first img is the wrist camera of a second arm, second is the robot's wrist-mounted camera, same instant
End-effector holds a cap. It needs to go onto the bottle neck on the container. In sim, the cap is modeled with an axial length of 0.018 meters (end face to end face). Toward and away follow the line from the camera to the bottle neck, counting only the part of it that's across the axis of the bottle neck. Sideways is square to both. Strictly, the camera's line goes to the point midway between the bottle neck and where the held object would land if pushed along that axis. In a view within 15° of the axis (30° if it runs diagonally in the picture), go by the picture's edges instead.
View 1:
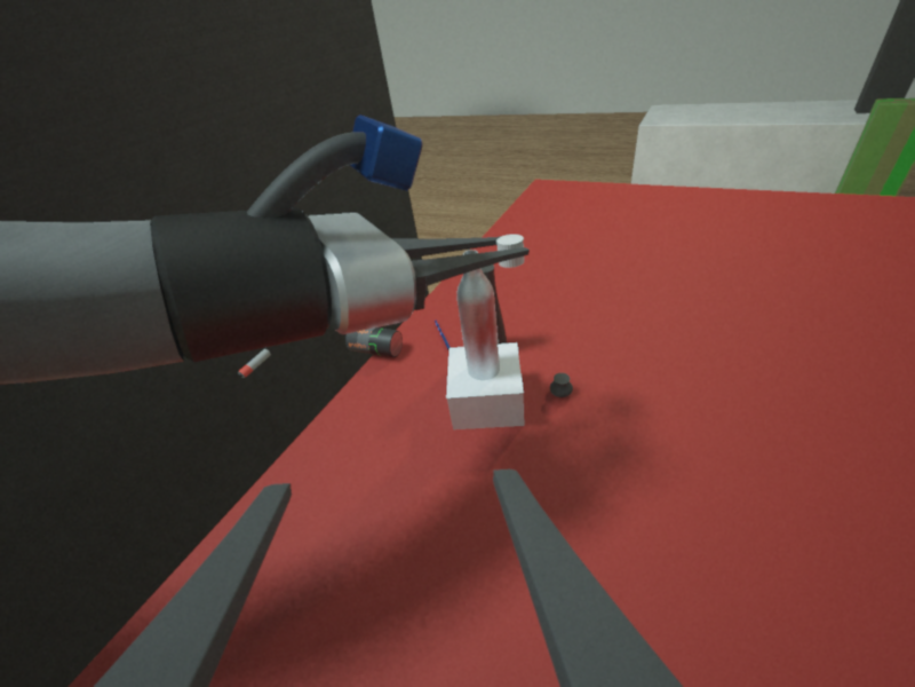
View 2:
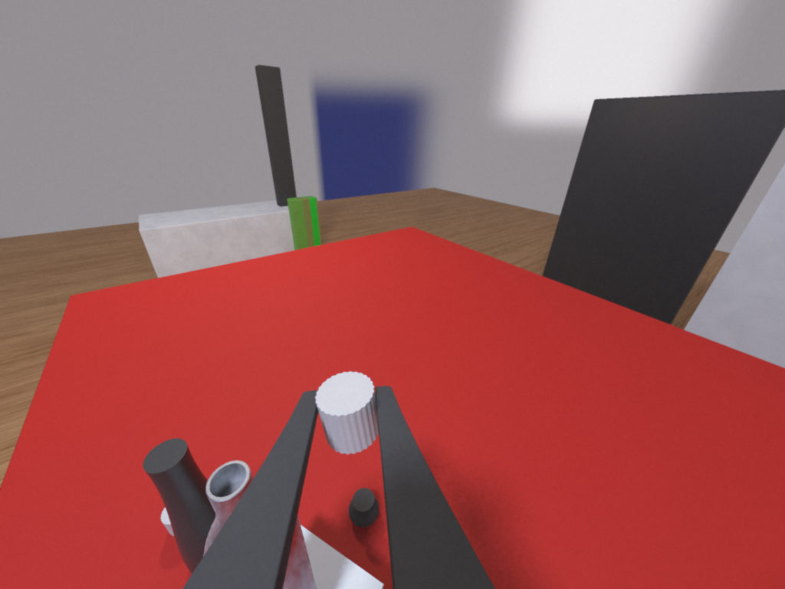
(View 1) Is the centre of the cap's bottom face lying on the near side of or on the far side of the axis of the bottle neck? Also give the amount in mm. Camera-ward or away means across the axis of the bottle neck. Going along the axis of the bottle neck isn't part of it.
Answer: 24.3 mm to the near side
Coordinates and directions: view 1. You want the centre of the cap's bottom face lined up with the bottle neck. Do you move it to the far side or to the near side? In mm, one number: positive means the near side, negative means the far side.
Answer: -24.3
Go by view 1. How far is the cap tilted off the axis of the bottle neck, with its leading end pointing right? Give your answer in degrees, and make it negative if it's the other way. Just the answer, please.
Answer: 1.4
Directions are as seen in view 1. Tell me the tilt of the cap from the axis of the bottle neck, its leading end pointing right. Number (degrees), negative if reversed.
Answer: 1.4
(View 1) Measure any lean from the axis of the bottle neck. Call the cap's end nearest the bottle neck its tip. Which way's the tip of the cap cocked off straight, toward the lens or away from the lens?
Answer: Toward
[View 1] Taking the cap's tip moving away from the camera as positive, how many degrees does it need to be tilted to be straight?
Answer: 6.2°
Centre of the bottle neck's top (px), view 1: (470, 253)
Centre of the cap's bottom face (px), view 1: (511, 262)
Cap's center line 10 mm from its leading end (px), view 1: (510, 249)
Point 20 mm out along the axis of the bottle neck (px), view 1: (467, 229)
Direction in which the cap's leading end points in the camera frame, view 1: [0.14, 0.83, 0.55]
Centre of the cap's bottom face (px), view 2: (353, 429)
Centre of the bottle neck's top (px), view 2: (228, 479)
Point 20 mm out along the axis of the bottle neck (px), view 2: (210, 436)
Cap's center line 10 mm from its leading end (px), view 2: (348, 408)
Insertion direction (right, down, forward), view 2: [-0.02, 0.87, 0.49]
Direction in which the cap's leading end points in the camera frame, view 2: [0.09, 0.88, 0.46]
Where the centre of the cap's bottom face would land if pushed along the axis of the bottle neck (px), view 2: (353, 433)
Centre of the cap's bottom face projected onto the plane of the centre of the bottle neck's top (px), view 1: (511, 264)
